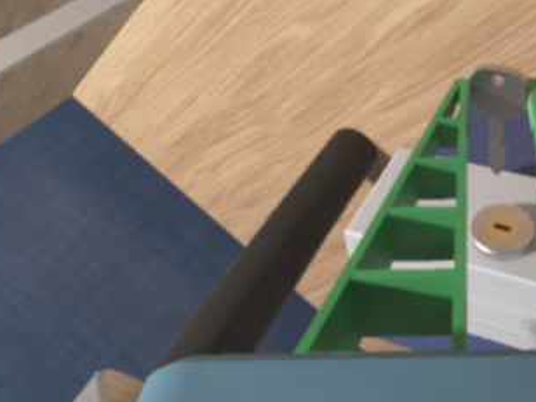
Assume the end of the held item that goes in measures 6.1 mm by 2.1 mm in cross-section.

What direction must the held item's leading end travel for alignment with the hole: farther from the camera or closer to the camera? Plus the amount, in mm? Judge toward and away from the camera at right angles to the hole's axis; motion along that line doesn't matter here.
1 mm closer
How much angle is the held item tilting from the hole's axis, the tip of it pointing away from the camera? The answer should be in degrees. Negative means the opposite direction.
0
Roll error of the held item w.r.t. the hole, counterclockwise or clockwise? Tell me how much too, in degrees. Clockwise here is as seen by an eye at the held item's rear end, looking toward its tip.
Can't tell exactly from this view: probably between 12 degrees clockwise and 21 degrees counterclockwise. I'd look again from closer, or from another side.
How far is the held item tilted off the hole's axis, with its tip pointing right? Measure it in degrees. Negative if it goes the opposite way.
0
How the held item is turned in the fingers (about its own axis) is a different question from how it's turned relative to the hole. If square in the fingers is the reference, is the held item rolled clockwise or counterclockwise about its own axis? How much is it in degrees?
Unclear from this view: somewhere between 48 degrees clockwise and 15 degrees clockwise. A closer look or another angle would help.
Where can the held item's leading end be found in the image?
(497, 172)
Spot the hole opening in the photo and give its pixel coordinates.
(502, 227)
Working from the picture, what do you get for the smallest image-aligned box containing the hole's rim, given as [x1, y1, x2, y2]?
[493, 222, 511, 232]
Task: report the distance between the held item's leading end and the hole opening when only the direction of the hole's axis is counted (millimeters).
29
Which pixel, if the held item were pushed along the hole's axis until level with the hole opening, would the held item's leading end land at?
(497, 226)
